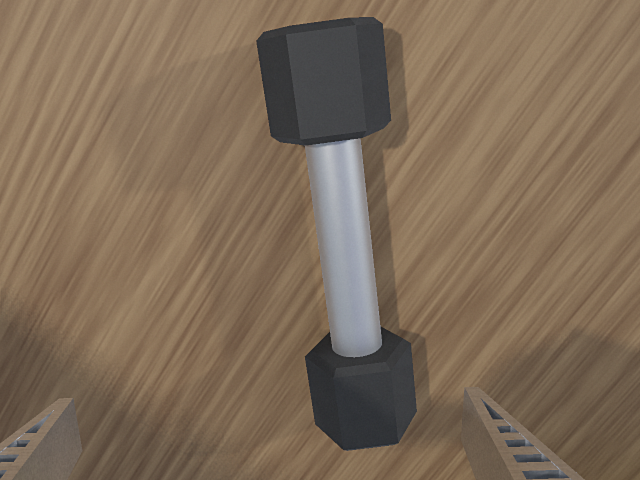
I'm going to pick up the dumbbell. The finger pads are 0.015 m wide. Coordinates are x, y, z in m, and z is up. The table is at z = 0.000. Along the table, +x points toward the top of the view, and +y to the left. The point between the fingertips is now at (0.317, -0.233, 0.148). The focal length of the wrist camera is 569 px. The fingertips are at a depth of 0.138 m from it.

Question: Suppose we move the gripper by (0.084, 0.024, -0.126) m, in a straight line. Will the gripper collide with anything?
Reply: Yes.
